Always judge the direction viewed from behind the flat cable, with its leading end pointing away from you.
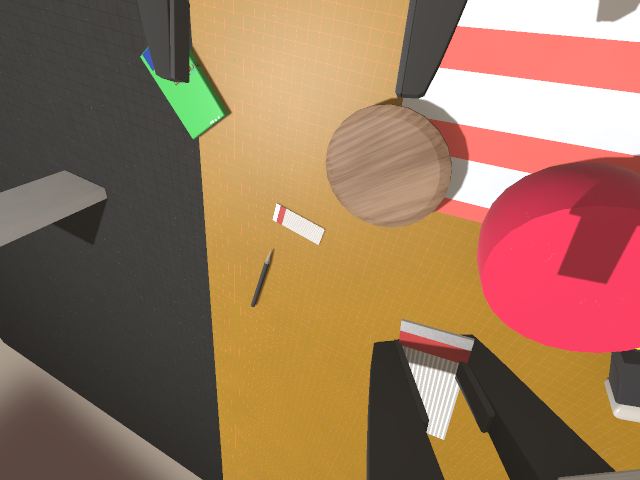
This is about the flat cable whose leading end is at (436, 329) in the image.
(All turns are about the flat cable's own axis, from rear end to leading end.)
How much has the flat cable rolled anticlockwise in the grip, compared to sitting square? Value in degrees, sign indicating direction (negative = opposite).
29
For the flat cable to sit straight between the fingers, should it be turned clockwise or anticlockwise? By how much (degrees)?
clockwise, 29°
